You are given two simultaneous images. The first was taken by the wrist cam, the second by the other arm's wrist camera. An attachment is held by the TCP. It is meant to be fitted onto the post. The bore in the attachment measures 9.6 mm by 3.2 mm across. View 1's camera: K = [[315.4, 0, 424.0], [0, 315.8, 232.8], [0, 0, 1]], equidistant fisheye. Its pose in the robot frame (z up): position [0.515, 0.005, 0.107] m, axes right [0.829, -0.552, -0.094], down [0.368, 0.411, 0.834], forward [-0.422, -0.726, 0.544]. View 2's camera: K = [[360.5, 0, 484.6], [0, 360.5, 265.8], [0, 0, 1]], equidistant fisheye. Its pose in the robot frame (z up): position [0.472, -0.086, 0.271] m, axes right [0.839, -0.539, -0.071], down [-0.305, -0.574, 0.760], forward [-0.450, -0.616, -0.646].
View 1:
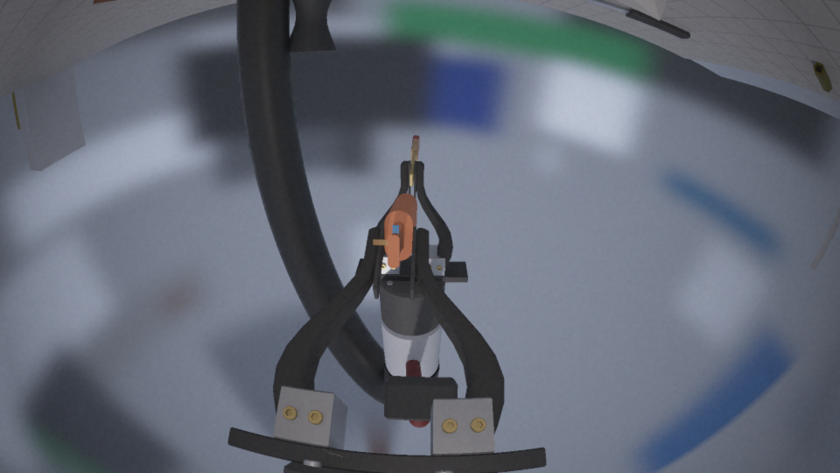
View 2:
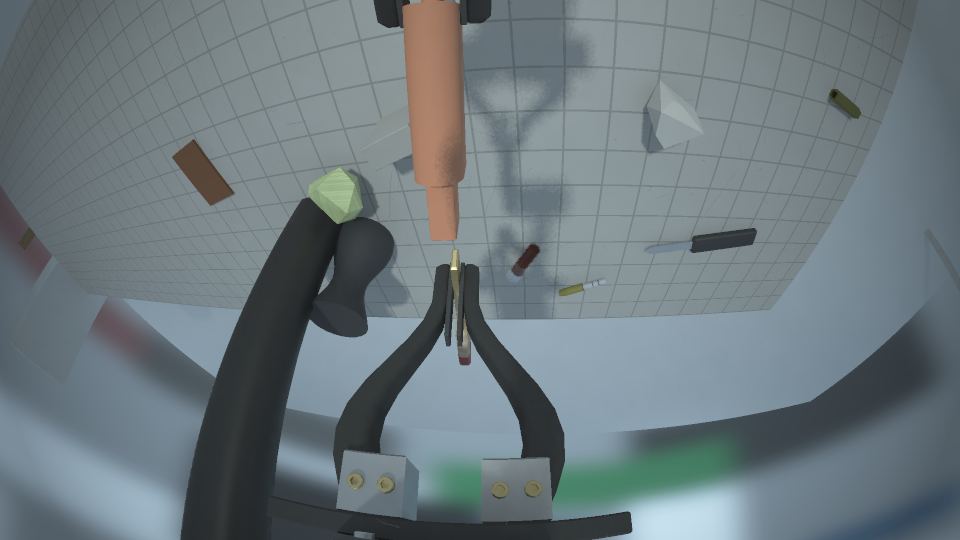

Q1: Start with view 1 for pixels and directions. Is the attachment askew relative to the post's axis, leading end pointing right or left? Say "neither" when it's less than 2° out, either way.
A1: Right

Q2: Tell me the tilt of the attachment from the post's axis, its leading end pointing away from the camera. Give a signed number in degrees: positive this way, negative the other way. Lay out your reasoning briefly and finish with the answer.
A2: If it were straight, the attachment would be seen about 31° from end-on
It's seen about 13° from end-on
Its tail end leans 31 - 13 = 18° towards the camera, so its leading end points away from the camera
So: 18

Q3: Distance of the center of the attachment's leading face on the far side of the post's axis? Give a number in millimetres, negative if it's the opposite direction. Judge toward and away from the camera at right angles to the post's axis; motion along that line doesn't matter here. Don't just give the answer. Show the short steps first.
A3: View 1: leading end at (408, 206), post at (411, 180)
View 2: leading end at (445, 229), post at (454, 258)
Let g be the gap along the axis, d the offset away from view 1's camera, and s the offset to the right in view 1
s ≈ 0.2 mm
In view 1 it looks 16.1 mm out along the axis: 0.44 g + 0.9 d = 16.1
In view 2 it looks 8.4 mm out along the axis: 0.64 g - 0.75 d - 0.18 s = 8.4
Solving: g = 21.7 mm, d = 7.3 mm
So: 7.3

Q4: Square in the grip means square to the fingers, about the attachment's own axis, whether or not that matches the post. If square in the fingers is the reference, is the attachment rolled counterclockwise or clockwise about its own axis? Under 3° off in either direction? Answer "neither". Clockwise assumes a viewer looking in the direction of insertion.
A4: neither
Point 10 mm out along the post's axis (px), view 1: (410, 187)
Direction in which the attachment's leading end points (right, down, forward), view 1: [0.02, -0.30, 0.95]
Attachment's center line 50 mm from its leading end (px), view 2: (435, 44)
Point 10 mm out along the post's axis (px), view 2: (452, 238)
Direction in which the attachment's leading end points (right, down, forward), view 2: [0.01, 0.83, 0.56]
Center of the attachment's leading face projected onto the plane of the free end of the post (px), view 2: (451, 275)
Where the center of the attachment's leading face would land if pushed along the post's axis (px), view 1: (410, 190)

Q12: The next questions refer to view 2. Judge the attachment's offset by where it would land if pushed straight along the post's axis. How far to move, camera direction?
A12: 7.1 mm away from the camera.

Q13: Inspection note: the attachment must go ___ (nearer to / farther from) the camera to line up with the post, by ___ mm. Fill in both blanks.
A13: Farther from, 7.1 mm

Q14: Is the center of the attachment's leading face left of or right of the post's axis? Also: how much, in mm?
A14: Left, 1.7 mm

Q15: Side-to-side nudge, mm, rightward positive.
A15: 1.7 mm
